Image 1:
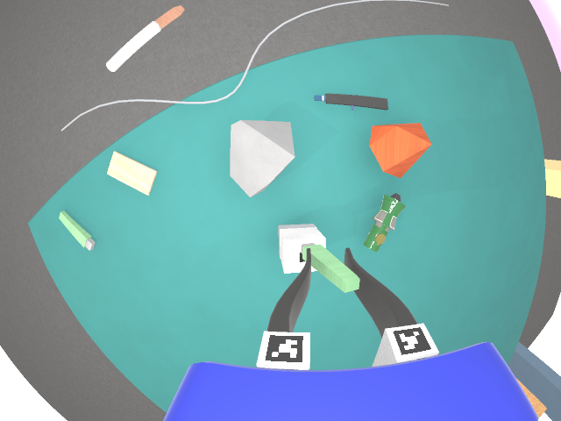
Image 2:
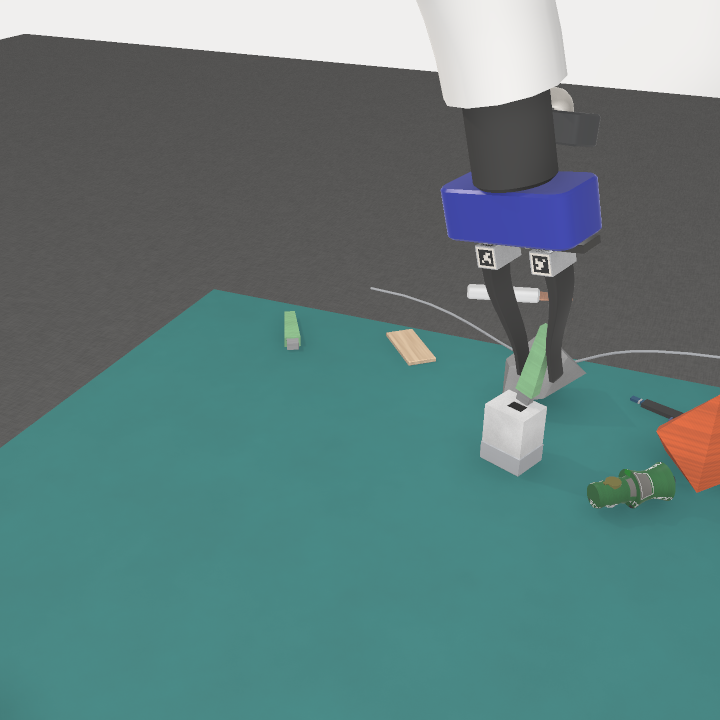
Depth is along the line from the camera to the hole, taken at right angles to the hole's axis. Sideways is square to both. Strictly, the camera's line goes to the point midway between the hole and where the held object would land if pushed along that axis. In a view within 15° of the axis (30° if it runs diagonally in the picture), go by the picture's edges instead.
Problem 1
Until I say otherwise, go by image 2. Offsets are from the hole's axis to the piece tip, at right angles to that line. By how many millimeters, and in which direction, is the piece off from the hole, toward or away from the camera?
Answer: 7.7 mm away from the camera
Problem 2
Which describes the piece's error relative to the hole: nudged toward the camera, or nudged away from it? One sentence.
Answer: It's nudged away from the camera.
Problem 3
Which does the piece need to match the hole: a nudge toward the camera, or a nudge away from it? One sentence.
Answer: It needs a nudge toward the camera.
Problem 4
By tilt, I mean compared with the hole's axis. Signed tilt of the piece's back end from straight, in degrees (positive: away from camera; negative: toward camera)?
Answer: -6.9°
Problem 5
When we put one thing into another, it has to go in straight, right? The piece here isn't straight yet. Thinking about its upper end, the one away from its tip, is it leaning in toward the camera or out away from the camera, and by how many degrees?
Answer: In toward the camera, 6.9 degrees.
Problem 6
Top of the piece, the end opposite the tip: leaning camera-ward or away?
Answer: Camera-ward
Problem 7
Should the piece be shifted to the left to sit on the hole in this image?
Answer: Yes
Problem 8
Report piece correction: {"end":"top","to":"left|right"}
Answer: {"end":"top","to":"left"}
